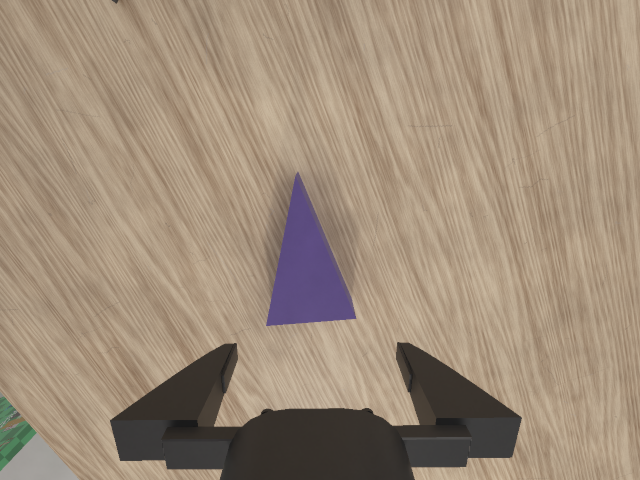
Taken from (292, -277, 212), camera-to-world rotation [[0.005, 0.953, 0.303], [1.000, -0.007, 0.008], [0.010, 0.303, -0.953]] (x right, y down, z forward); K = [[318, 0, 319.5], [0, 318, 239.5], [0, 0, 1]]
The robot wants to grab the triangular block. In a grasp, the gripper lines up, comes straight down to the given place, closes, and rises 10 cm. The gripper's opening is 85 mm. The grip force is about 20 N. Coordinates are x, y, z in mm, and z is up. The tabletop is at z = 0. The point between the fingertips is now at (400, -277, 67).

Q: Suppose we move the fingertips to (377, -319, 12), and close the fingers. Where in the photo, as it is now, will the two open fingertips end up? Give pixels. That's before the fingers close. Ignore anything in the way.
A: (192, 270) and (318, 270)

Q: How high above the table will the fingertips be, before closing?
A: 12 mm

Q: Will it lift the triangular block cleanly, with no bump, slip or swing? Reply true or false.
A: false
